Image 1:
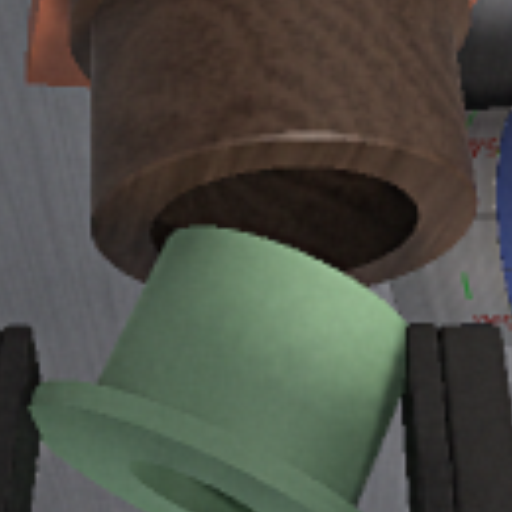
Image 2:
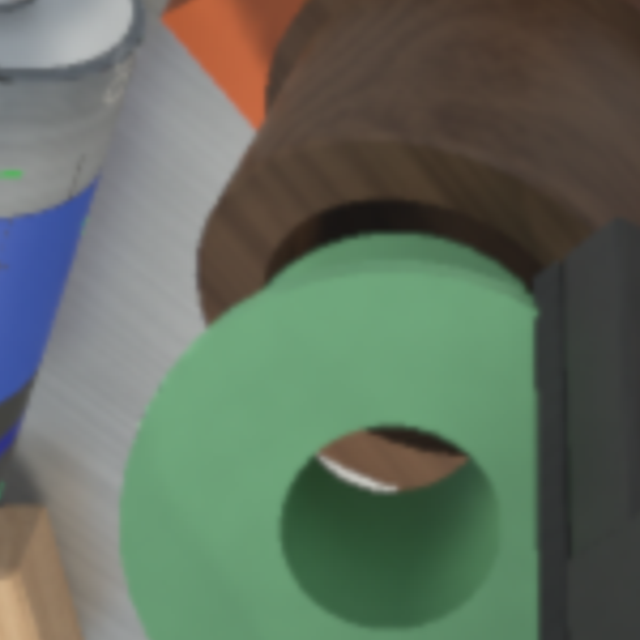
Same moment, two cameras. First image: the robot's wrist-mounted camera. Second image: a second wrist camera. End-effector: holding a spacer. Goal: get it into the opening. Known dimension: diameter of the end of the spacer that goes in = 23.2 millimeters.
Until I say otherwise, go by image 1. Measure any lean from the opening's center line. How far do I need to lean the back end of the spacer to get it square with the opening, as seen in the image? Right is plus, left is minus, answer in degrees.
27.2°
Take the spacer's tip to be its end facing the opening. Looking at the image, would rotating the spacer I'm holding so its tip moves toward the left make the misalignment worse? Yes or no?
No
